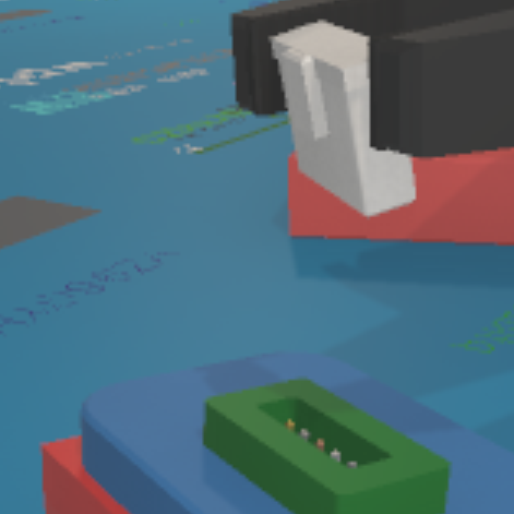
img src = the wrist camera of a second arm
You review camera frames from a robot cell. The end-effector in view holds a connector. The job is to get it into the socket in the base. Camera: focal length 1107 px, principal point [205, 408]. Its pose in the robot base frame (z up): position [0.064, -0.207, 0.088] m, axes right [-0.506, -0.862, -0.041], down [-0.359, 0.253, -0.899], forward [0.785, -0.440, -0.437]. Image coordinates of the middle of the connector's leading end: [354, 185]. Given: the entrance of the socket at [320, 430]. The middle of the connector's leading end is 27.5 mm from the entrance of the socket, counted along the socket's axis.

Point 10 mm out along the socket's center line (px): [326, 346]
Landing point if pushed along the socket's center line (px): [335, 430]
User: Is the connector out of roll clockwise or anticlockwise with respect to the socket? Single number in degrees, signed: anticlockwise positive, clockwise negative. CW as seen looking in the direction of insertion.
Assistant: -14
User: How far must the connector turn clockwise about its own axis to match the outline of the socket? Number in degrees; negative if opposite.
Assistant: -14
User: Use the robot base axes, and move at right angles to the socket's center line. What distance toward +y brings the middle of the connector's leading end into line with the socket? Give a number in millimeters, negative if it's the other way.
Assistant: 1.5
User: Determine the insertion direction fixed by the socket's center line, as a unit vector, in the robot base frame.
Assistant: [0.00, 0.07, -1.00]
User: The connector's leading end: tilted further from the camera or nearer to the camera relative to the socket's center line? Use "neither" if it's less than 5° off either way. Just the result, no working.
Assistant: Further
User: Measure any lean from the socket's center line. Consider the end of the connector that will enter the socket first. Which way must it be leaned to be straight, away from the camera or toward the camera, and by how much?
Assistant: Toward the camera, 9°
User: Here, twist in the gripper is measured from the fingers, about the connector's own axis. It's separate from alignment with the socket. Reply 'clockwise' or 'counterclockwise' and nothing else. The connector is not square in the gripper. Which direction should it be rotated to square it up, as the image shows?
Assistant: counterclockwise
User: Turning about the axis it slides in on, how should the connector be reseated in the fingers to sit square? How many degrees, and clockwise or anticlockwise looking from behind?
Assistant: 13 degrees anticlockwise
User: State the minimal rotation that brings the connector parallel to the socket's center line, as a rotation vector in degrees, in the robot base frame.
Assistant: [16, -1, 0]
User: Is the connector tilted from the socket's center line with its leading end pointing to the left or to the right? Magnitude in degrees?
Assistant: Right, 13°
